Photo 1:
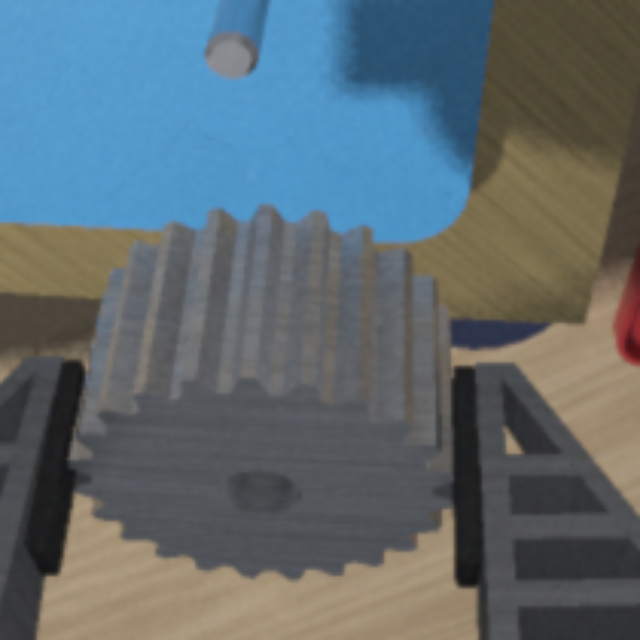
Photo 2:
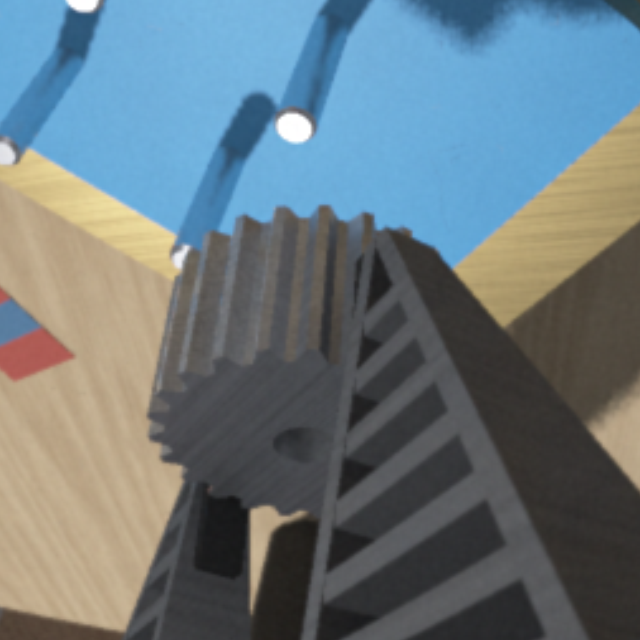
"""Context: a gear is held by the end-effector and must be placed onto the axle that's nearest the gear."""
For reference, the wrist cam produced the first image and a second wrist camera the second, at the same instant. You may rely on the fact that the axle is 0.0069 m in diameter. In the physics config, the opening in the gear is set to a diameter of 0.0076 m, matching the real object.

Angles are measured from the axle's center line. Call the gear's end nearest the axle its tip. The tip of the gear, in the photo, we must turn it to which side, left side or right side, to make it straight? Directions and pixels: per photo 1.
right
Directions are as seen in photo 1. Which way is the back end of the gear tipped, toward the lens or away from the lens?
Away from the lens
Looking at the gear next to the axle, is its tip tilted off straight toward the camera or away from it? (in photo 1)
Its tip is tilted off toward the camera.
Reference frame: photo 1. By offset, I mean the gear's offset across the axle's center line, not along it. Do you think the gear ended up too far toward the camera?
No
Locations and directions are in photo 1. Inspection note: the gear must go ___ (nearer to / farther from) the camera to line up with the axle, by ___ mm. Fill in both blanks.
Nearer to, 7 mm
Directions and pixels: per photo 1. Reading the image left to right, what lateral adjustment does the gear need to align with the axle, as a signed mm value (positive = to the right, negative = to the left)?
-10 mm
